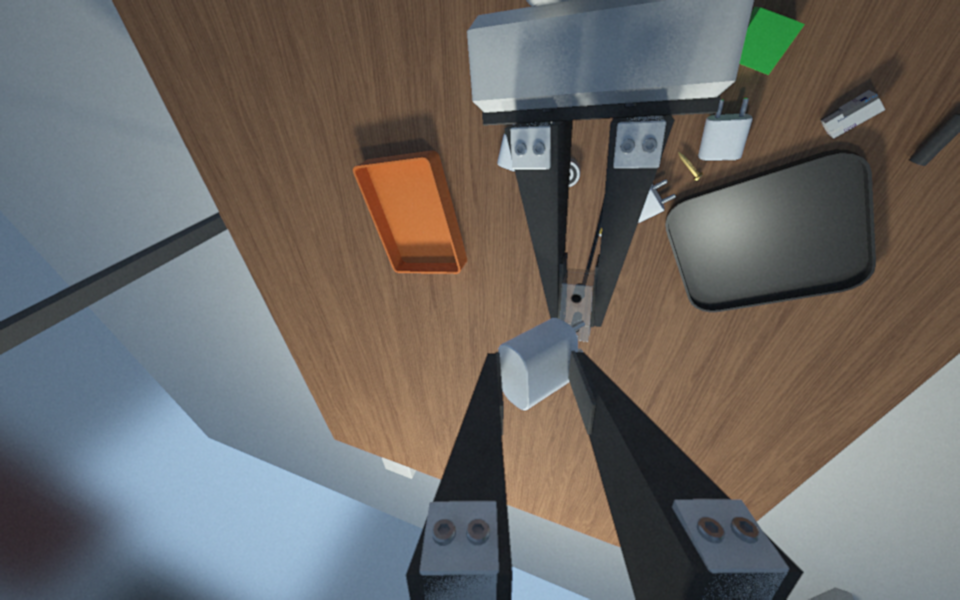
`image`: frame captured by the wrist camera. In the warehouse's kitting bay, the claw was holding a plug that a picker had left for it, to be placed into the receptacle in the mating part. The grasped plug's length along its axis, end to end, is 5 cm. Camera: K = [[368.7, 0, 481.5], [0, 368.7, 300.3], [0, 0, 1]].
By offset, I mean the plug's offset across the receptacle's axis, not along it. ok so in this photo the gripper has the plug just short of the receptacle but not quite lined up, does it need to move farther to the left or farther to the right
farther to the left
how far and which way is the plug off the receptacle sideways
6.6 mm right
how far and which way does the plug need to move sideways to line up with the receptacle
6.6 mm left
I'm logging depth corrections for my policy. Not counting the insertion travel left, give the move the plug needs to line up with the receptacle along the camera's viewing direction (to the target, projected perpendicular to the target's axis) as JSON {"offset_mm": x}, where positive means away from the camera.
{"offset_mm": -9.8}
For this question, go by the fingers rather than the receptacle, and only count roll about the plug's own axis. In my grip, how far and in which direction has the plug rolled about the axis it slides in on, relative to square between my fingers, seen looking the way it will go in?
7° counterclockwise
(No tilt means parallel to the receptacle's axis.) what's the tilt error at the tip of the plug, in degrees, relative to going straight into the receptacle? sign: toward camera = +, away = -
+8°
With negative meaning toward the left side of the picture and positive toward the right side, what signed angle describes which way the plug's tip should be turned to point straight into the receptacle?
-32°
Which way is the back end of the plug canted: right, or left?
It's canted left.
